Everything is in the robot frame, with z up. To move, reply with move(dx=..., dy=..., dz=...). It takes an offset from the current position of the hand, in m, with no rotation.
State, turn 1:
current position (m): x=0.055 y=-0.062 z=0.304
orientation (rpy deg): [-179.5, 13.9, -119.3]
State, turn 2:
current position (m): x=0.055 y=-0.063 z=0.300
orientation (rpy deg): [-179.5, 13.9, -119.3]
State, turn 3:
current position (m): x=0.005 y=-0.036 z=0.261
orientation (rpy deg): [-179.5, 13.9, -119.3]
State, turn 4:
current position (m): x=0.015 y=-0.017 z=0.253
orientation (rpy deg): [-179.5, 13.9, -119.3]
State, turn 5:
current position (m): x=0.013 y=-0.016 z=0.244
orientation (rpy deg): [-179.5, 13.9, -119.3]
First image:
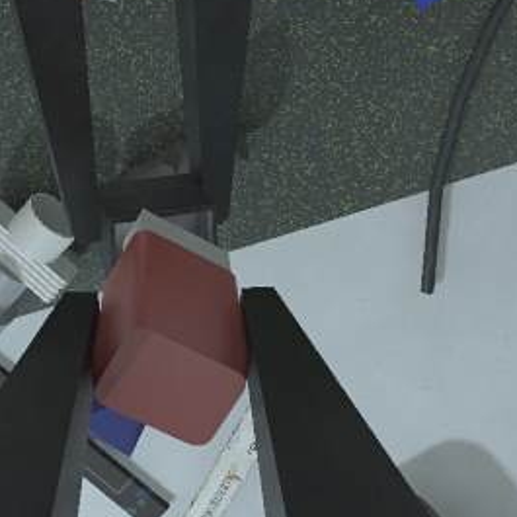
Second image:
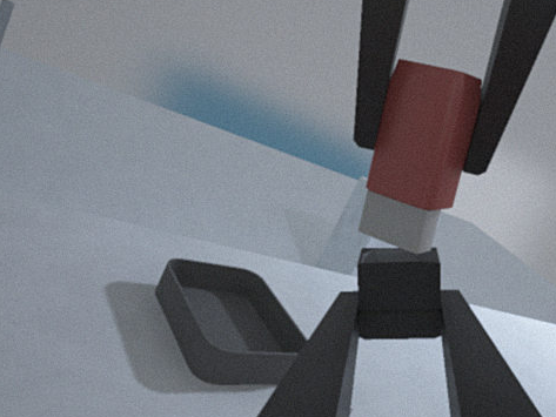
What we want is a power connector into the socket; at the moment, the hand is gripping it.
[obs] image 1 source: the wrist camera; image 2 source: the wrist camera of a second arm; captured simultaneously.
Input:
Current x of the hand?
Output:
0.013
